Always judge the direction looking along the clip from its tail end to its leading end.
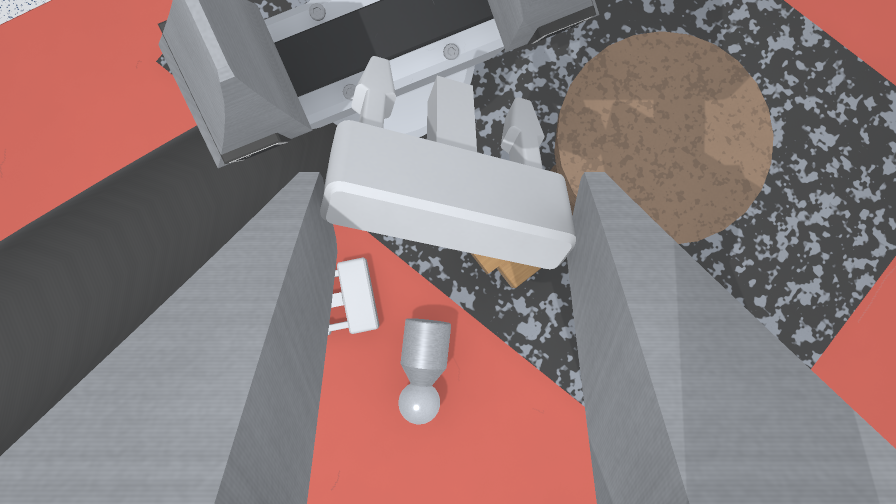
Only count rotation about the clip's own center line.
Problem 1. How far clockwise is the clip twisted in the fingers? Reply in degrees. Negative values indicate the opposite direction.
+19

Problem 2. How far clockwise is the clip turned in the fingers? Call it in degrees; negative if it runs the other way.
+19

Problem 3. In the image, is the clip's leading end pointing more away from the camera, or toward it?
Away
